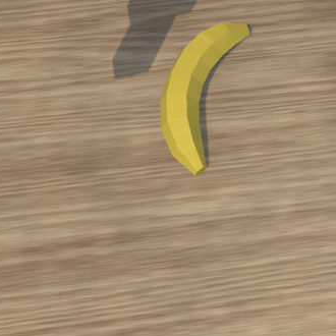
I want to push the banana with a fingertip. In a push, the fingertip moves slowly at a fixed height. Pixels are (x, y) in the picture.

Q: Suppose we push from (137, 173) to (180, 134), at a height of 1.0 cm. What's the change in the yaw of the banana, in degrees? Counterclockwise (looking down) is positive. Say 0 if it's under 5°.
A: 14
